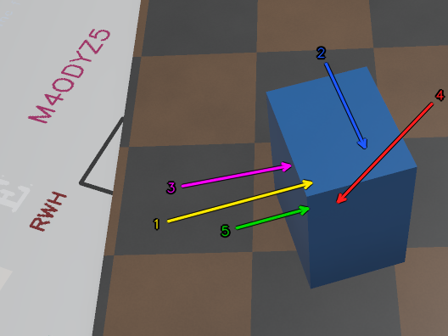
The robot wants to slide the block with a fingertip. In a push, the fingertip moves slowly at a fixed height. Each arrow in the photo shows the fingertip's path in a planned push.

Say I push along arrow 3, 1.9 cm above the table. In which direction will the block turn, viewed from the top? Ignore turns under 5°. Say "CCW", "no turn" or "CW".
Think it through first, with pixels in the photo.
The push goes from [182, 186] to [289, 165].
In the photo, it goes mostly right.
The center of mass is at [337, 180]. Projected to the push's height, it's at [337, 200].
The push's line passes above the center of mass.
Pushing right, above the center of mass, turns it clockwise.
Answer: CW
